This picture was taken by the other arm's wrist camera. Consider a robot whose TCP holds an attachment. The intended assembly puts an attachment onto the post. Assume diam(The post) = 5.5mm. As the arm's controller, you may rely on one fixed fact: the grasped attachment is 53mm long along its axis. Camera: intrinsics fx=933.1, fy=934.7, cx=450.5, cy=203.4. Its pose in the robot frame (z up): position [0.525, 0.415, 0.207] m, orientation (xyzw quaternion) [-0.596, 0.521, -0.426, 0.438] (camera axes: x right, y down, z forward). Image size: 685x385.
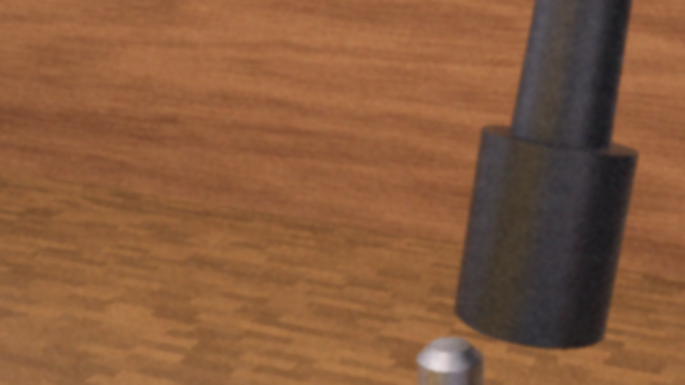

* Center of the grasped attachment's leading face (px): [528, 323]
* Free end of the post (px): [450, 344]
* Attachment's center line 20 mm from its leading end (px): [569, 82]
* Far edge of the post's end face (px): [451, 336]
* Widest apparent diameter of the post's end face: 40 px
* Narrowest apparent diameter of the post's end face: 16 px
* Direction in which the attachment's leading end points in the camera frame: [-0.15, 0.97, 0.19]
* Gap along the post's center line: 1 mm
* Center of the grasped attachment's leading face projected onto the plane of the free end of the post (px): [528, 335]
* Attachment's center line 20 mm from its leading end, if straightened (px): [530, 80]
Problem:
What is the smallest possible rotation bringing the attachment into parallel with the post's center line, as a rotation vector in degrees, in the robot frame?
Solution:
[-9, -5, 0]
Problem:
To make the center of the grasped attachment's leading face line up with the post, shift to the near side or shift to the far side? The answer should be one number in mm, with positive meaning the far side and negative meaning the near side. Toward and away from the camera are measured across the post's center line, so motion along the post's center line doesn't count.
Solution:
-2
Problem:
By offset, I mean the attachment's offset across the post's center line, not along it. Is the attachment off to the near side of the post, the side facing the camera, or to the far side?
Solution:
far
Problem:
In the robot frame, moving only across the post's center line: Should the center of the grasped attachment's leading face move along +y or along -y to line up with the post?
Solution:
+y
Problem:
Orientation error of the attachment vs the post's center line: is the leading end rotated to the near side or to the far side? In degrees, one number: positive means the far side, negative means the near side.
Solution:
-4
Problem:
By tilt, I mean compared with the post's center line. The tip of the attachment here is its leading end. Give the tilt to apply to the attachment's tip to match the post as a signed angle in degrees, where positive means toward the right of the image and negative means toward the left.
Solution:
+9°
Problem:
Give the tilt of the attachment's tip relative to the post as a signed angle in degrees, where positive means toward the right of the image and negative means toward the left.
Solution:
-9°
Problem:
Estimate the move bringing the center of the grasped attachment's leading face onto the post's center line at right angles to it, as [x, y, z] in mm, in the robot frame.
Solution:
[-2.2, 6.3, -0.4]
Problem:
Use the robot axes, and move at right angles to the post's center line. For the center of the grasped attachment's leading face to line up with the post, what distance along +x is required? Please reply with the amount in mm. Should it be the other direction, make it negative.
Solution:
-2
